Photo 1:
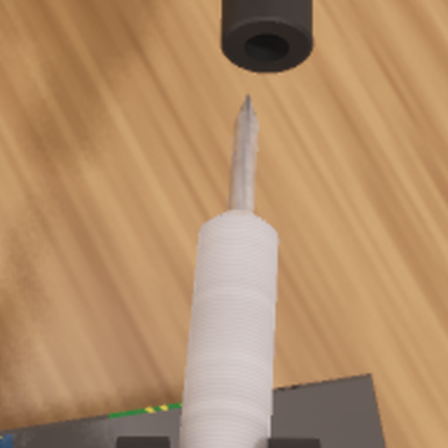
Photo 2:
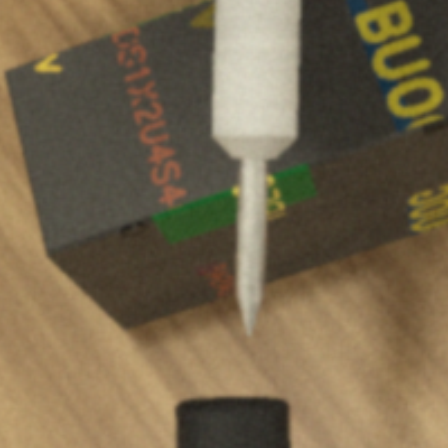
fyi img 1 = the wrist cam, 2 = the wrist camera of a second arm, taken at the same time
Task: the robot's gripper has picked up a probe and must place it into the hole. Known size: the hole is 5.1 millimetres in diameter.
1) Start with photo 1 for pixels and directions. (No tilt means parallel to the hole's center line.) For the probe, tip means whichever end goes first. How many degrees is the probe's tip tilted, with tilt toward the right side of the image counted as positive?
2°
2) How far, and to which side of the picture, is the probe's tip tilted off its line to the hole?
2° to the right
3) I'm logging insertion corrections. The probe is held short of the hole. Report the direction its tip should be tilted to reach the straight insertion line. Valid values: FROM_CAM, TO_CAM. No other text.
TO_CAM
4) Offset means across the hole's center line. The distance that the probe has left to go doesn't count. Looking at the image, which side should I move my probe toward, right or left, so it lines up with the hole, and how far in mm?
Right, 2.0 mm
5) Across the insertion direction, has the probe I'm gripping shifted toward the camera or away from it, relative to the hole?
It has shifted away from the camera.
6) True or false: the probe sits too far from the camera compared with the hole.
True
